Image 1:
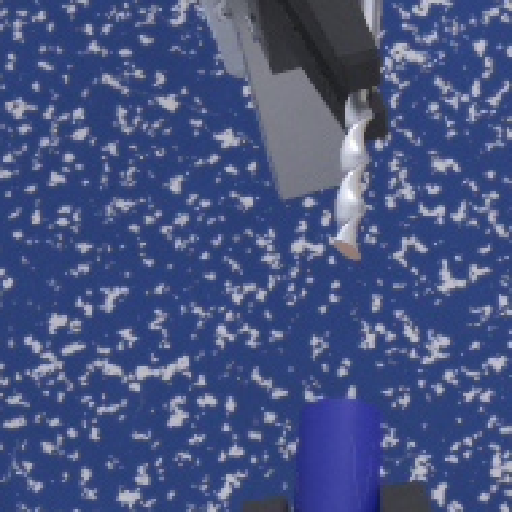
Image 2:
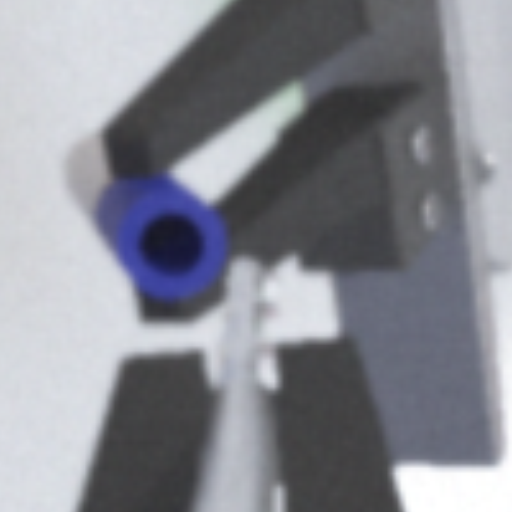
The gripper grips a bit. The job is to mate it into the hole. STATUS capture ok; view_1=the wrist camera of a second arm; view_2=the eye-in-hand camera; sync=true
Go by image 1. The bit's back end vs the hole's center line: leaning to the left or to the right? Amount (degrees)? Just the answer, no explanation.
1 degree right
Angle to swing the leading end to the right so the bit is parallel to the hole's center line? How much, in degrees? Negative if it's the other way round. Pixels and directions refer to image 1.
1
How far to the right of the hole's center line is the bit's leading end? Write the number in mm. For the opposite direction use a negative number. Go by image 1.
-0.2
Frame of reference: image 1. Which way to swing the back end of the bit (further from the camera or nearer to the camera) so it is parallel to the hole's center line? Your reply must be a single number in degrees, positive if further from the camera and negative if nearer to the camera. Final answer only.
-12
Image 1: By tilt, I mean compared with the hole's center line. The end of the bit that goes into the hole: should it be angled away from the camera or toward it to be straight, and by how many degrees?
Away from the camera, 12°
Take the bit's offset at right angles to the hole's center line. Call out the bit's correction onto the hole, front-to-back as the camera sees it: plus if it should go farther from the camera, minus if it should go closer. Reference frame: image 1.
+3.1 mm
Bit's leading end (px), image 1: [347, 250]
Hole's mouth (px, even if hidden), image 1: [340, 416]
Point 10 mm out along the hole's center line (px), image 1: [344, 334]
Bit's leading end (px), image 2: [256, 276]
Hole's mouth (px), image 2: [172, 244]
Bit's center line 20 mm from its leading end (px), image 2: [249, 351]
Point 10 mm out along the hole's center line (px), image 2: [192, 266]
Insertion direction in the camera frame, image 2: [-0.34, -0.22, 0.92]
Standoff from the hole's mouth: 18.8 mm
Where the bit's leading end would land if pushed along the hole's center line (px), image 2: [210, 234]
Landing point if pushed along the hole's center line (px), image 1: [339, 402]
